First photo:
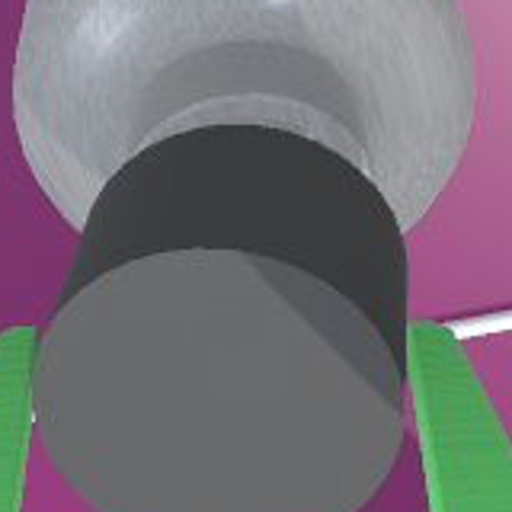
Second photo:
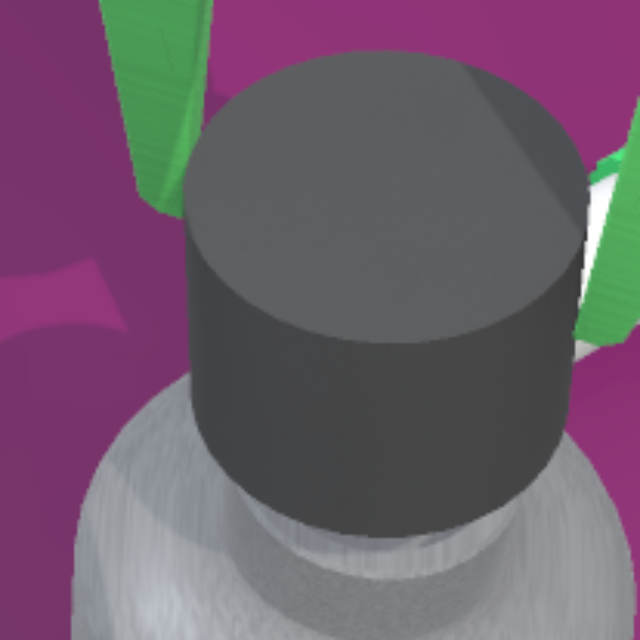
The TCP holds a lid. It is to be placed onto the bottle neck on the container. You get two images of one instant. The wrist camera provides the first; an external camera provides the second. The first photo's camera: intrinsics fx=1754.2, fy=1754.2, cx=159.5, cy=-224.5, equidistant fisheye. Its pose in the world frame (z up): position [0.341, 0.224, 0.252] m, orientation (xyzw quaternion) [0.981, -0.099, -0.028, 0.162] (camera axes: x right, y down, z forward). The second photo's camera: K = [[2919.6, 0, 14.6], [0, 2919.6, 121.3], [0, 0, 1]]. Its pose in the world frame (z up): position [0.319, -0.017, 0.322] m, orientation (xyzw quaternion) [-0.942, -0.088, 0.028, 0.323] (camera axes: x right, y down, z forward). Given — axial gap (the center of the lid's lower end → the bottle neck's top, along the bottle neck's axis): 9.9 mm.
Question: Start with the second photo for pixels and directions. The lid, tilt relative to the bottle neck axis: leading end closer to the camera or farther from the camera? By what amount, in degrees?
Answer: 6° closer

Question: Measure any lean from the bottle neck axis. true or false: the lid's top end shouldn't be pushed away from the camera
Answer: true

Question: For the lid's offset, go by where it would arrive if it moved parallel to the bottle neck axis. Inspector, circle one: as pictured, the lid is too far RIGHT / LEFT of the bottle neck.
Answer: Left

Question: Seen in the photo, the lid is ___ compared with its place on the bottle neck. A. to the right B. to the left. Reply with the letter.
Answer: B
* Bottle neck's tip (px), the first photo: [248, 208]
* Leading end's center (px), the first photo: [243, 270]
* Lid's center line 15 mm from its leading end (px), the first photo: [227, 349]
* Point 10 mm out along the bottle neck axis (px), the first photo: [251, 263]
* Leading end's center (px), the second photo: [378, 388]
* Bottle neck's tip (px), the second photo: [378, 442]
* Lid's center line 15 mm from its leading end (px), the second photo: [382, 272]
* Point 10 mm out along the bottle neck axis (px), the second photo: [390, 382]
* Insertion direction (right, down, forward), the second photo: [0.00, 0.61, 0.79]
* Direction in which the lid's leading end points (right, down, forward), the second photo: [0.07, 0.71, 0.71]
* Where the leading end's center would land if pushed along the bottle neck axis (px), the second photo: [366, 448]
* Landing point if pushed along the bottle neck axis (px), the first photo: [241, 215]
